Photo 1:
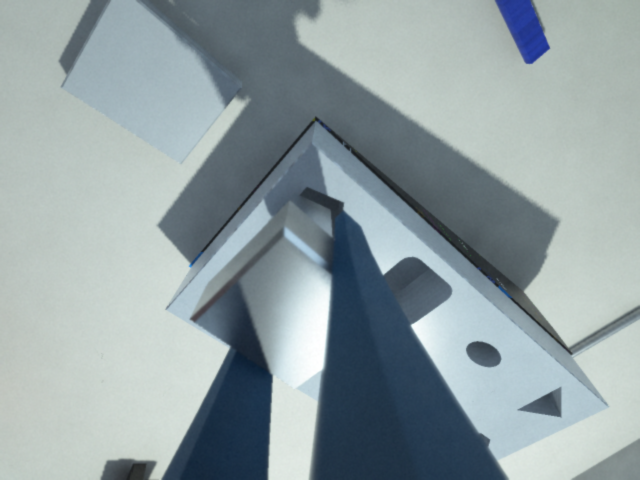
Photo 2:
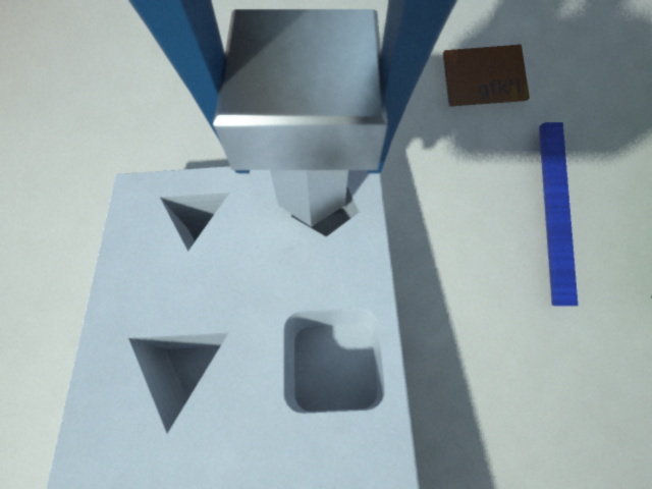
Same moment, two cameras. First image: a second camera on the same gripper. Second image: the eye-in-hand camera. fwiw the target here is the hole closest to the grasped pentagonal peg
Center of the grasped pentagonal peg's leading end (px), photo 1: (301, 223)
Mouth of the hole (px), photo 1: (314, 217)
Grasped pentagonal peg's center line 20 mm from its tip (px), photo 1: (297, 254)
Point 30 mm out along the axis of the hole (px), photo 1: (309, 270)
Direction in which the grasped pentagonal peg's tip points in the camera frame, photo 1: [0.00, -0.45, 0.89]
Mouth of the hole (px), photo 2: (324, 204)
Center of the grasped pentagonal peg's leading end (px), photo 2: (311, 195)
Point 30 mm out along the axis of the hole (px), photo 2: (317, 139)
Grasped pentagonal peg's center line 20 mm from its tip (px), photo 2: (308, 154)
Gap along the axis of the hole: 1.8 mm
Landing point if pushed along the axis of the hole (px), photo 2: (312, 198)
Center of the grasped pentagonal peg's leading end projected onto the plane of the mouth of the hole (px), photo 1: (301, 221)

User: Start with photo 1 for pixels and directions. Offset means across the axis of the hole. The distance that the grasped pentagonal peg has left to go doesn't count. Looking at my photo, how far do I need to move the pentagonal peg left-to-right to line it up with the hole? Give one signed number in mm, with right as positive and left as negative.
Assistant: +4.0 mm

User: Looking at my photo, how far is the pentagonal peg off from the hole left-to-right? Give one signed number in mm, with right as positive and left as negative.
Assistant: -4.0 mm

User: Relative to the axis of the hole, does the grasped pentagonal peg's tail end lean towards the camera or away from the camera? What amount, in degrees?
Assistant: 2° towards

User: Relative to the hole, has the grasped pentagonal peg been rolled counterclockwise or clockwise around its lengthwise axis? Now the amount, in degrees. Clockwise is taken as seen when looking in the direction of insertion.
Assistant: 3° clockwise

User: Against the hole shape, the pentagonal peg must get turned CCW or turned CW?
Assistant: CCW

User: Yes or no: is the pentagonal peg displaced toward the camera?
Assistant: No

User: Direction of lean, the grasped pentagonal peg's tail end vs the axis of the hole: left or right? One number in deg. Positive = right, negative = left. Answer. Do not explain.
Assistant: 1
